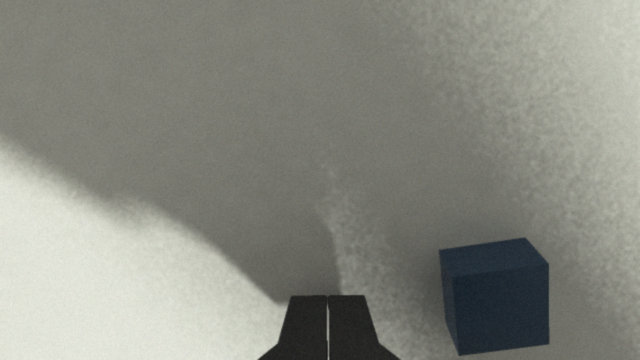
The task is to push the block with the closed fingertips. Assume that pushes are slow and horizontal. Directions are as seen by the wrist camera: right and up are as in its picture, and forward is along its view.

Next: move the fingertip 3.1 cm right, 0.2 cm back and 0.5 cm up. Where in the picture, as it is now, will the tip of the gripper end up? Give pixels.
(461, 300)

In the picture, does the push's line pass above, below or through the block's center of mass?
Through it

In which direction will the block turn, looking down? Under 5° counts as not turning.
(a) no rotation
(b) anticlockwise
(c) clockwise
a
